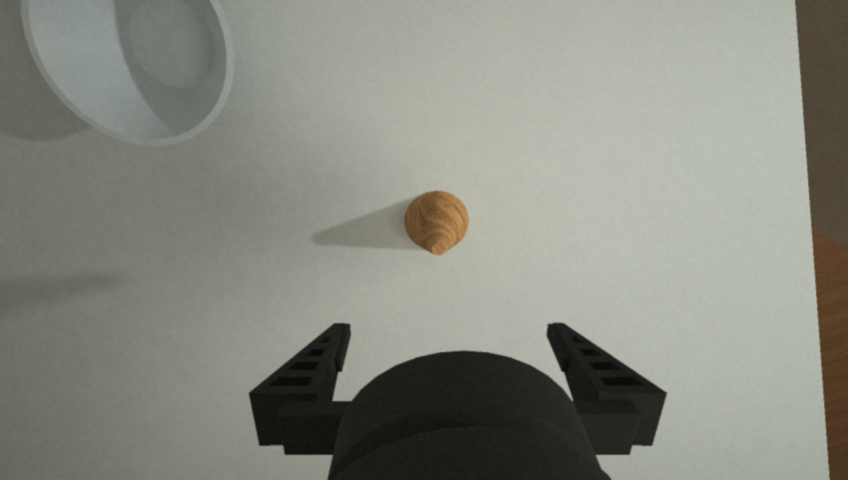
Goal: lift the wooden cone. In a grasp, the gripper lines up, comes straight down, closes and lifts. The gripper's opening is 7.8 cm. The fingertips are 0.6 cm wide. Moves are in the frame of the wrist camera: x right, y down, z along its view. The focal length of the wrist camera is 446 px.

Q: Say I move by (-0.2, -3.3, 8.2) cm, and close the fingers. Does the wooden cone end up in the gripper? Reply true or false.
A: true

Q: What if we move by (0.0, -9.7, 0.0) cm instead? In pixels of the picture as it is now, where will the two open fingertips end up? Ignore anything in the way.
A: (350, 85) and (546, 85)

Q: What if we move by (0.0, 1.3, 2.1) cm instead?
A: (358, 348) and (533, 348)
